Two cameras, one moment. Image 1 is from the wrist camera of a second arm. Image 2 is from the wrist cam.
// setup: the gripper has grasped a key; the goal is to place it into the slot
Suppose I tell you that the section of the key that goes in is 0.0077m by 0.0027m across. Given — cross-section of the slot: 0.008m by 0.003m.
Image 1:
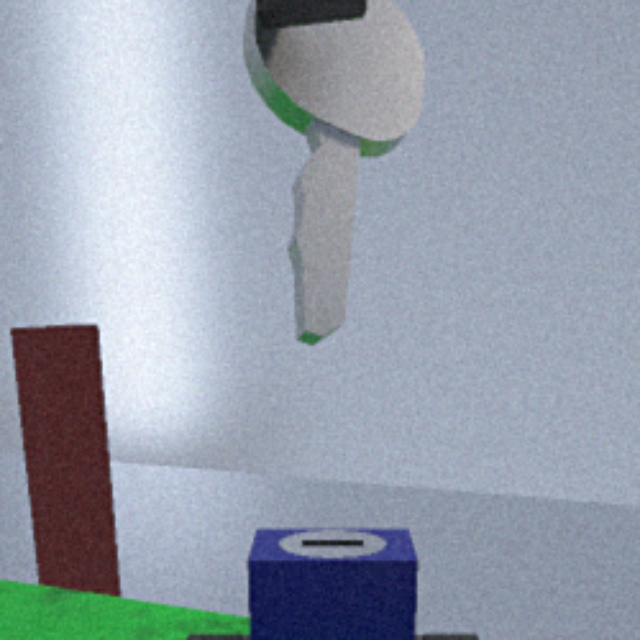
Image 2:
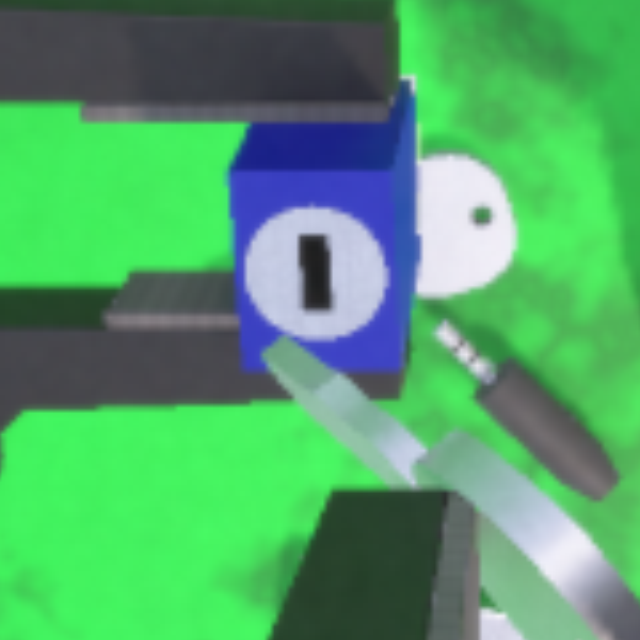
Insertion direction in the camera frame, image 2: [0.04, -0.46, 0.89]
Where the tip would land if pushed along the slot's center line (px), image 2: (312, 246)

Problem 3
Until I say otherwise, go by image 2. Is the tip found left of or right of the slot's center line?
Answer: Left

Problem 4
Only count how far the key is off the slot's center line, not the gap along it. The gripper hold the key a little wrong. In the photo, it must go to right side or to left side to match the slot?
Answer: Right side

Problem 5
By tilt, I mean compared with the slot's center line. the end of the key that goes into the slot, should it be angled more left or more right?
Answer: right

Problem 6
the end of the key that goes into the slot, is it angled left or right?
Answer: left

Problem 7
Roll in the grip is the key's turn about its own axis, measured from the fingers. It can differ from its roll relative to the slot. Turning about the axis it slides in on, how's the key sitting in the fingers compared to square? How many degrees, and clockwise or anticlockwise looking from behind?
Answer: 25 degrees anticlockwise
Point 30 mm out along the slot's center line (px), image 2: (275, 406)
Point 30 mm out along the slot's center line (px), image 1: (332, 297)

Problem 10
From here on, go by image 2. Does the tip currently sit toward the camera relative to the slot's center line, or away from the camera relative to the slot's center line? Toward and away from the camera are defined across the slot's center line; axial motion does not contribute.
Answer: Toward

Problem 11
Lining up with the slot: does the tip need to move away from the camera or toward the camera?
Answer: Away
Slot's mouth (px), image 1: (332, 543)
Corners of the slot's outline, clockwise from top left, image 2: (297, 234), (328, 234), (333, 312), (302, 312)
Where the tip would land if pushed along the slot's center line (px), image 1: (311, 543)

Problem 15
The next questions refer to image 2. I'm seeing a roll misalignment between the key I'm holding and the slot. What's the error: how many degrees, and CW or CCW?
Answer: 26° CCW
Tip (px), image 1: (309, 338)
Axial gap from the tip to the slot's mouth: 25 mm
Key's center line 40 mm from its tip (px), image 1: (336, 67)
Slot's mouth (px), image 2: (315, 273)
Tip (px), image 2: (278, 353)

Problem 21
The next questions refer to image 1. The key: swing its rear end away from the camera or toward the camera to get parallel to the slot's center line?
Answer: Toward

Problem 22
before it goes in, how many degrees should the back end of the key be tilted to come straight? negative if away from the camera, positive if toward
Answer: +34°
